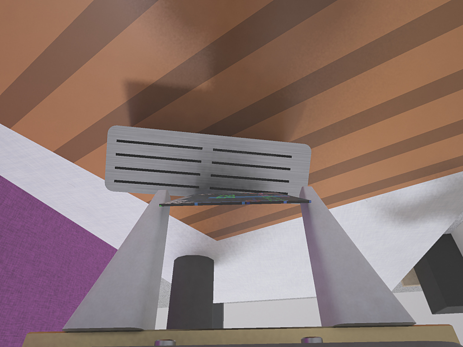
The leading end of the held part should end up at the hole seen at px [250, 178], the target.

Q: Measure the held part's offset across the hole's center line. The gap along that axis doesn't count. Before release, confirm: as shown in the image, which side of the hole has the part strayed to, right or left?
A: Left
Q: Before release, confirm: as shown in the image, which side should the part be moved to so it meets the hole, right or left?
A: Right
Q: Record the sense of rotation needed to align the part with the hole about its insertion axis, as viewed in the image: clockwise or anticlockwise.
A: clockwise
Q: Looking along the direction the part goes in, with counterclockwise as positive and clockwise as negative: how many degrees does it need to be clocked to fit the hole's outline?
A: -6°
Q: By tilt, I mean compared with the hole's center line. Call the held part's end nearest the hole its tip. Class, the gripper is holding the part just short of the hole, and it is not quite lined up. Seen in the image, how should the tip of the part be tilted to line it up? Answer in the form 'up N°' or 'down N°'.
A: up 7°
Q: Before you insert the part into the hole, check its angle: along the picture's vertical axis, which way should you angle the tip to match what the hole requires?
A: Up
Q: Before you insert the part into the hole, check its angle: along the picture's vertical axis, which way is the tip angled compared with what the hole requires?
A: Down
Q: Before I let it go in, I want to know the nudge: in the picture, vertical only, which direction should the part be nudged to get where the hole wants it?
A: Up
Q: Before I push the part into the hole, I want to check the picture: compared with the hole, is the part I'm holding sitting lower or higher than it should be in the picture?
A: lower
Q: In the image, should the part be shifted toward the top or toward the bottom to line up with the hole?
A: Toward the top
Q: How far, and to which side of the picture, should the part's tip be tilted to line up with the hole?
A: 8° to the left
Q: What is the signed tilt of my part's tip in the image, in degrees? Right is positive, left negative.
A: 8°
